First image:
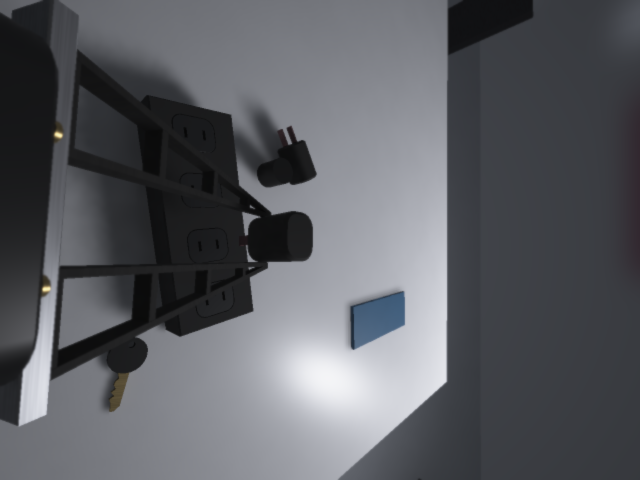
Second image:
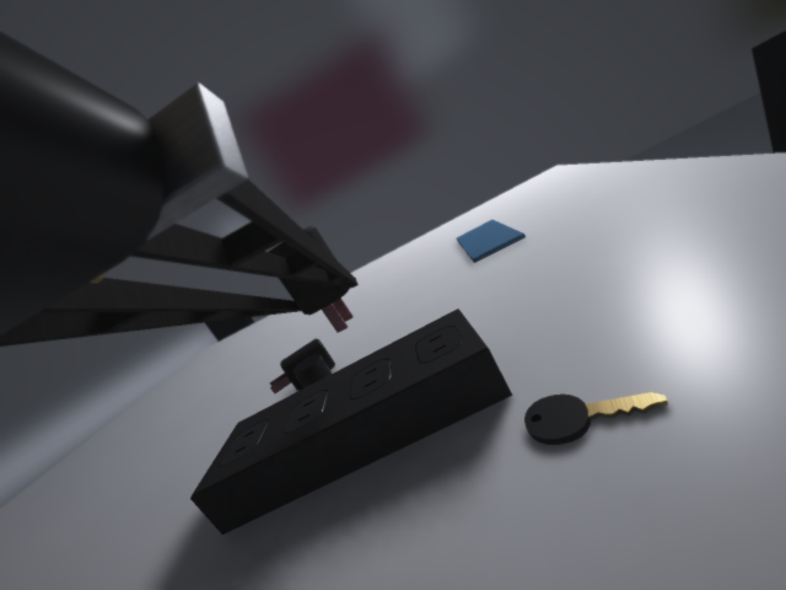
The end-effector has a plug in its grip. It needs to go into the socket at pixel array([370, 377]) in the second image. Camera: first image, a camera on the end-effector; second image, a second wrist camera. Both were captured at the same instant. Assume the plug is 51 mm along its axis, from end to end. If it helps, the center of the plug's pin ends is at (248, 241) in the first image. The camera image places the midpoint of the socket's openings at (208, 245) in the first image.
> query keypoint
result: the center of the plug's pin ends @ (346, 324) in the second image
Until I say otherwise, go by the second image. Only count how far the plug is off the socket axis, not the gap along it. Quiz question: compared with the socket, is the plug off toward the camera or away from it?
Away from it
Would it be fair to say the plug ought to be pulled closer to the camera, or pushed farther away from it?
pulled
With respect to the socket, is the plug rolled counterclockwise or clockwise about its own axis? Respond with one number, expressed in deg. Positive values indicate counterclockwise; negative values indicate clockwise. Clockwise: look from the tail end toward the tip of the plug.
-10.4
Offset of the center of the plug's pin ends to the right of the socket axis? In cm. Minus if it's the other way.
0.36
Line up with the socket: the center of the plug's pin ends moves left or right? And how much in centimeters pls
left, 0.36 cm
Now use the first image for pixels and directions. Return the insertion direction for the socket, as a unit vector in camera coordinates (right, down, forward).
[-0.73, 0.01, 0.68]
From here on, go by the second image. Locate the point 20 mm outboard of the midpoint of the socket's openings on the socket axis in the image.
(350, 345)
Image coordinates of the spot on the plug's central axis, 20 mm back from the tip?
(324, 293)
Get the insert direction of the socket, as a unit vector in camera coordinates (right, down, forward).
[0.48, 0.84, 0.26]
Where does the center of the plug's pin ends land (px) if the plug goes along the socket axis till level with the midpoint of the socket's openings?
(370, 364)
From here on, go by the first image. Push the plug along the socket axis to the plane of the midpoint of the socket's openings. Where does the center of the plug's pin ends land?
(227, 242)
